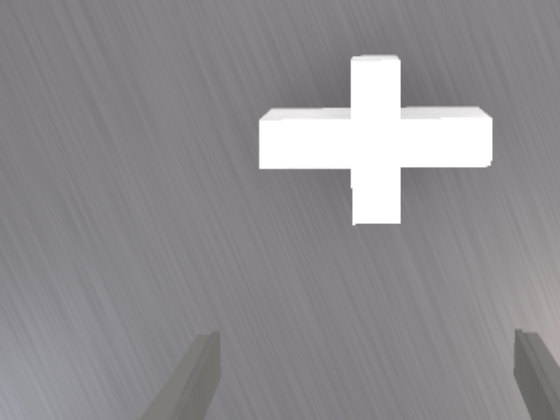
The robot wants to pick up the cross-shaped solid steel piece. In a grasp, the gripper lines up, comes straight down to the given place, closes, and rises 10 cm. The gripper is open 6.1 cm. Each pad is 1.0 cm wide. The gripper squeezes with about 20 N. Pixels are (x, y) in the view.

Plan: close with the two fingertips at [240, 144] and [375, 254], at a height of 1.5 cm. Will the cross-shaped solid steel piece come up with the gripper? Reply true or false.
false
